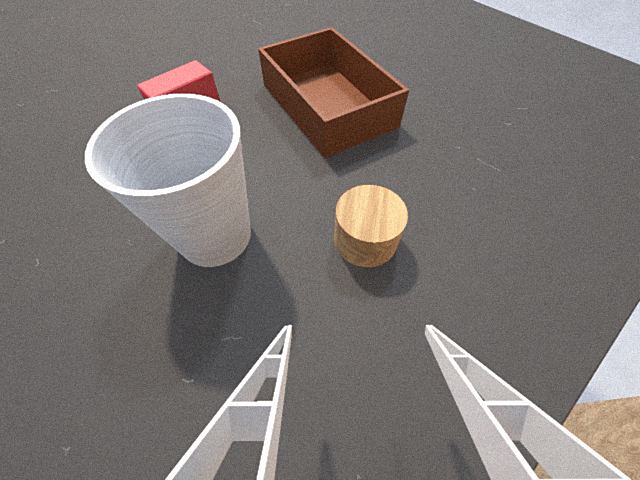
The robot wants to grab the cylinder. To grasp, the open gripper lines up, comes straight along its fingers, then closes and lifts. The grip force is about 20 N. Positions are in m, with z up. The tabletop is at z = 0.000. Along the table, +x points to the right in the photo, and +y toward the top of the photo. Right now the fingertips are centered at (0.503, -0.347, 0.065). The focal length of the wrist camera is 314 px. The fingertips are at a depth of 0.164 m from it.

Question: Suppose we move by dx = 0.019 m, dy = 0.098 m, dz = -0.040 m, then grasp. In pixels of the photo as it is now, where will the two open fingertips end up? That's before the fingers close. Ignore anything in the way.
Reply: (325, 221) and (412, 221)

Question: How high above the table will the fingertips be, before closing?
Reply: 0.024 m

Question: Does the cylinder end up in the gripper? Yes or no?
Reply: Yes
